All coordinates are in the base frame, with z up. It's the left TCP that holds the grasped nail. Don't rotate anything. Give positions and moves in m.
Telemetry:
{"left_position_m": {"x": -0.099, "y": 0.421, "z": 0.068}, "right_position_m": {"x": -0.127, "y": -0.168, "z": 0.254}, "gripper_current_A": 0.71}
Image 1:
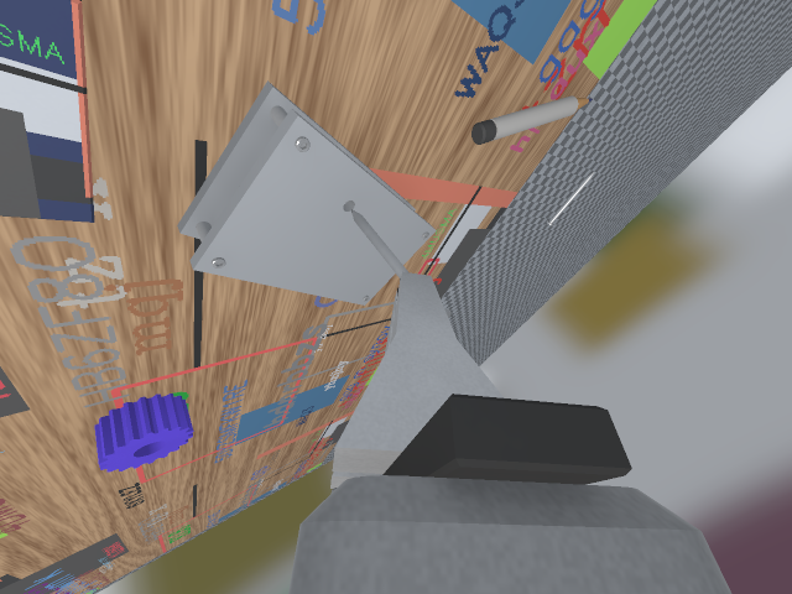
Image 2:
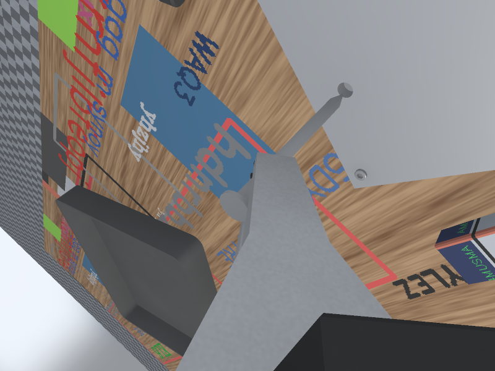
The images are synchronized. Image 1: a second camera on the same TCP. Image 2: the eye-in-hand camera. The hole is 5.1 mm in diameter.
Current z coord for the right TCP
0.254 m
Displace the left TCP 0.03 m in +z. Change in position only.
{"x": 0.000, "y": 0.000, "z": 0.030}
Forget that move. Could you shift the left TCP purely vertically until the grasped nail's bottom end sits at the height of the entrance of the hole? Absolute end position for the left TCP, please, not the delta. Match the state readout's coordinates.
{"x": -0.099, "y": 0.421, "z": 0.065}
